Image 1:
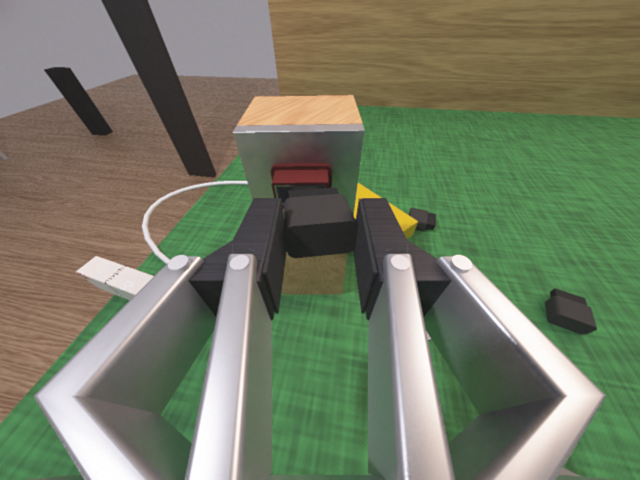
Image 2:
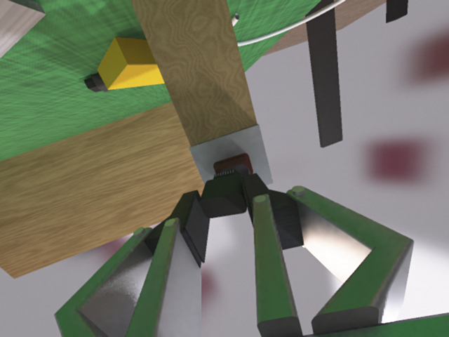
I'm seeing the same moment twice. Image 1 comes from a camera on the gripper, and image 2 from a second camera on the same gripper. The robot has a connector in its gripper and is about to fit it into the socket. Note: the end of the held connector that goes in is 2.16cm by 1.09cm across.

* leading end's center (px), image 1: [313, 199]
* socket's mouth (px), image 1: [301, 196]
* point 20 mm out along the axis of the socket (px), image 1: [298, 226]
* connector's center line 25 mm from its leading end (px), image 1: [320, 232]
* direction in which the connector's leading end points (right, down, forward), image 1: [-0.13, -0.64, 0.76]
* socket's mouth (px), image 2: [234, 174]
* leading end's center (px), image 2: [226, 177]
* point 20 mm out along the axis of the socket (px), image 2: [235, 186]
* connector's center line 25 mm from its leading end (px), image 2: [223, 200]
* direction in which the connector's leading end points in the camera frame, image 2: [0.09, -0.51, 0.86]
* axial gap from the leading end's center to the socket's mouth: 2.2 mm
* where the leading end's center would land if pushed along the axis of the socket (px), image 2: [226, 176]
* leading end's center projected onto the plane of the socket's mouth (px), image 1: [313, 196]
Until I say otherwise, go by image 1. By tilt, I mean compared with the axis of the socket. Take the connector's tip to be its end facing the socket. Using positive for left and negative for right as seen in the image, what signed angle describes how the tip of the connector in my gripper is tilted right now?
6.9°
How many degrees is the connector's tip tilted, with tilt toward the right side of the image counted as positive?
-6.9°
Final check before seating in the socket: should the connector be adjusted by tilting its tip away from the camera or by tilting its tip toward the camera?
It should be adjusted by tilting its tip 8.3° toward the camera.
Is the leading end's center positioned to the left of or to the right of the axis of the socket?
right
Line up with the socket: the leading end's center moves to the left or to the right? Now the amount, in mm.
left, 5.7 mm
